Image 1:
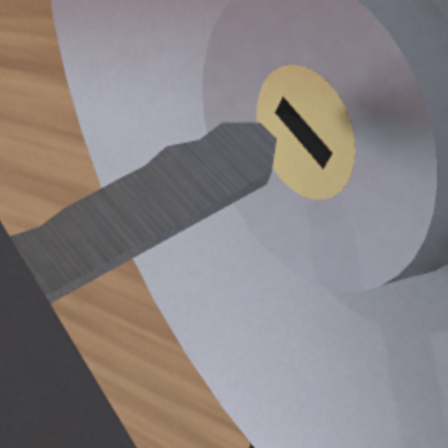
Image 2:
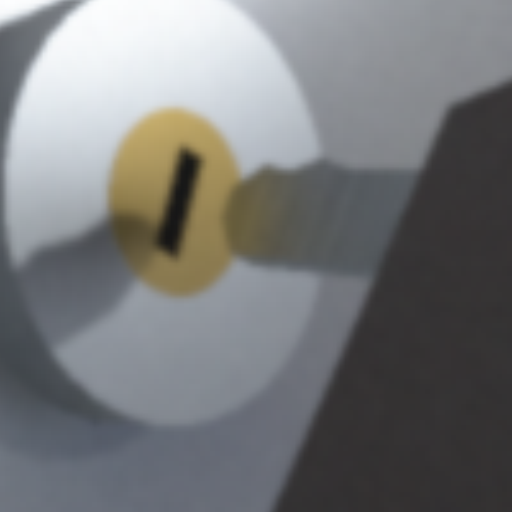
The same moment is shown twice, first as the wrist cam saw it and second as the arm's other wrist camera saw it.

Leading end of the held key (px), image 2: (237, 208)
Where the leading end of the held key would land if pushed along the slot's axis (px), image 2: (188, 211)
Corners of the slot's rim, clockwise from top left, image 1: (283, 95), (333, 152), (323, 169), (274, 112)
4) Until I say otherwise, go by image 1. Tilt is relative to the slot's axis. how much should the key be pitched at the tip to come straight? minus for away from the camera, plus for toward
-3°
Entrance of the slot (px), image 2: (178, 202)
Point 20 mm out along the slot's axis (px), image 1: (123, 175)
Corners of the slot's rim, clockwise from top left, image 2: (180, 144), (203, 157), (177, 260), (153, 247)
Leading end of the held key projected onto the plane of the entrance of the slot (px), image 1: (309, 126)
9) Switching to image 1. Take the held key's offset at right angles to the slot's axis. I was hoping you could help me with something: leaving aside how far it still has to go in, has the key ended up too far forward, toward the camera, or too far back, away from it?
forward
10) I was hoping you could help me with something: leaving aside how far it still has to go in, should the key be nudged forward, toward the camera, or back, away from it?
back
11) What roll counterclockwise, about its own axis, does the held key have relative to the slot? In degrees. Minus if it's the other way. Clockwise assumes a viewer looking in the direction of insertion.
-2
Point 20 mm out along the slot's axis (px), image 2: (397, 185)
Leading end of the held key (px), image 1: (266, 136)
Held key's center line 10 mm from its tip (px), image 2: (322, 213)
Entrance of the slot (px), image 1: (303, 132)
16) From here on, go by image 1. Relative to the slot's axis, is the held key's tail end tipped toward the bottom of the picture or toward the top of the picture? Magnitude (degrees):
13° down
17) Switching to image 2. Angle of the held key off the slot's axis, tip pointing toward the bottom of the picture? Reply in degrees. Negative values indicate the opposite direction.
-4
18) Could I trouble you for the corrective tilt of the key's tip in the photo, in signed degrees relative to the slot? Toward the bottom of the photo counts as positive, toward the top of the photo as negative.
+4°
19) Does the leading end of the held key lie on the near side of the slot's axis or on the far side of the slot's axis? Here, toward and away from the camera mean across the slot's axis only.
Far side
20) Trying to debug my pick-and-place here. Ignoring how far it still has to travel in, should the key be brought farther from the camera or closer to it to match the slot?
Closer
